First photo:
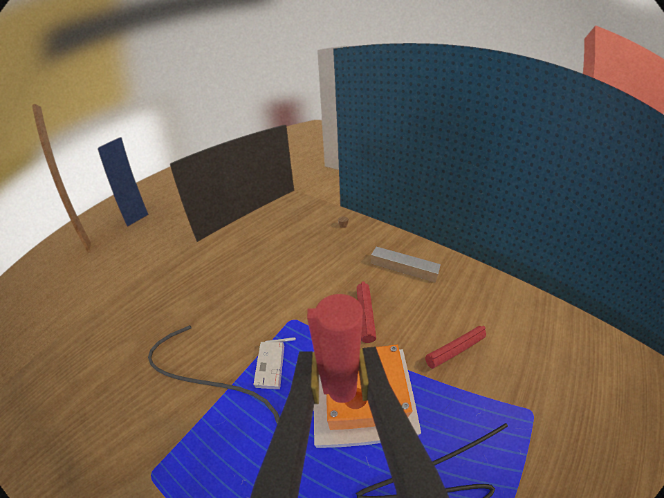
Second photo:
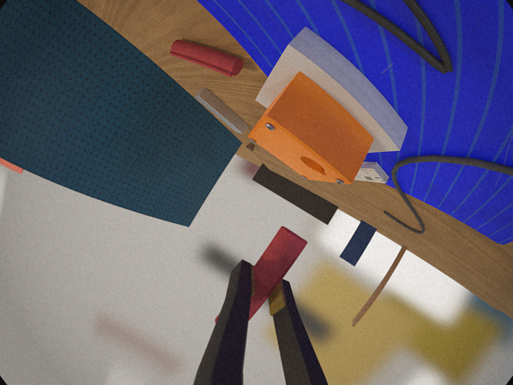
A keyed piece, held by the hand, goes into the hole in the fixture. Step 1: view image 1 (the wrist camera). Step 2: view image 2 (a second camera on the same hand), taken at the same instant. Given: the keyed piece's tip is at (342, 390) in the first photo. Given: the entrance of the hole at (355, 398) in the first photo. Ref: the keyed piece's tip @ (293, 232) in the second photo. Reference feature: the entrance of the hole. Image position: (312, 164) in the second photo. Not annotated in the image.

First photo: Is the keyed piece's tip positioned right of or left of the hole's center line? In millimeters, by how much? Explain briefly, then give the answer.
Tip at (342, 390), hole at (355, 398)
Gap along the axis ≈ 44.4 mm
Pushed straight in, it lands at (343, 409)
Its miss has a component of 11.9 px left
Scale that way ≈ 1.27 px/mm
Offset = 11.9 / 1.27 = 9.4 mm
=> left, 9.4 mm
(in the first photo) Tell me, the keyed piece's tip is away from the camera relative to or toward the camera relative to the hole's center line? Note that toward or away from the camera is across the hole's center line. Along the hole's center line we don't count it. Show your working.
The first photo: tip at (342, 390), hole at (355, 398)
The second photo: tip at (293, 232), hole at (312, 164)
Let g be the gap along the axis, d the offset away from the first photo's camera, and s the offset to the right in the first photo
s ≈ -9.3 mm
In the first photo it looks 4.4 mm out along the axis: 0.32 g + 0.95 d + 0.06 s = 4.4
In the second photo it looks 41.5 mm out along the axis: 0.96 g + 0.25 d - 0.13 s = 41.5
Solving: g = 44.5 mm, d = -9.8 mm
=> toward
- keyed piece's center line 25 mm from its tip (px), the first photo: (341, 375)
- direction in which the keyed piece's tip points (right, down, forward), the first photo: [0.05, 0.79, 0.61]
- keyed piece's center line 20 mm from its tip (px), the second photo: (275, 258)
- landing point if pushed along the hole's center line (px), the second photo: (329, 173)
